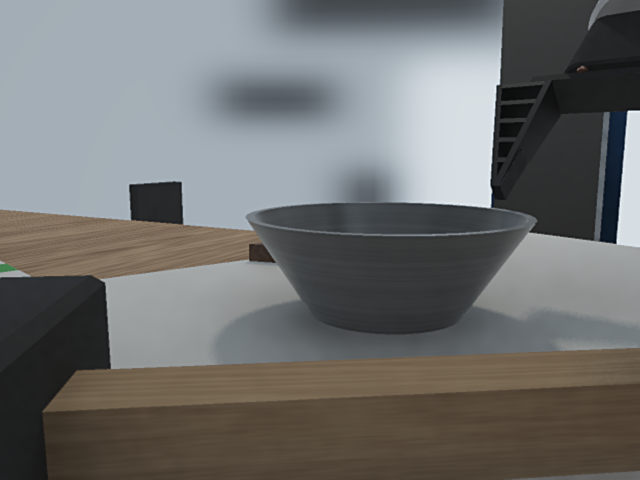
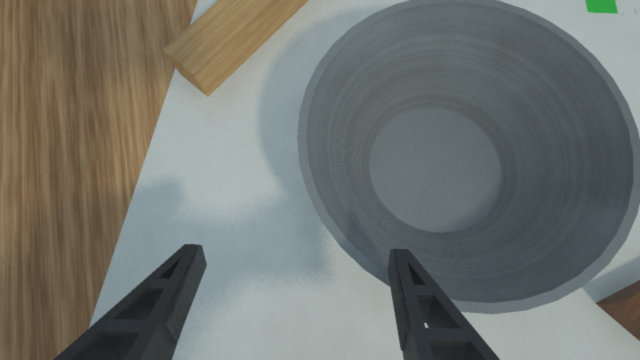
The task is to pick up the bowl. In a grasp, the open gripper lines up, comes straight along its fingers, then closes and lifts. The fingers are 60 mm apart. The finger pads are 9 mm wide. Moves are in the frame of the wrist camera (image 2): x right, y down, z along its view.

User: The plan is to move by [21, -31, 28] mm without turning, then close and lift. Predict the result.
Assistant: It swings in the fingers, since they grip too far from its center of mass.

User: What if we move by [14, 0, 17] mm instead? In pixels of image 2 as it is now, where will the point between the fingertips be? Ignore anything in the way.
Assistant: [336, 247]

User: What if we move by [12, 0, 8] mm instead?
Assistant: [333, 251]

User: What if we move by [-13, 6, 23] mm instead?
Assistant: [266, 260]
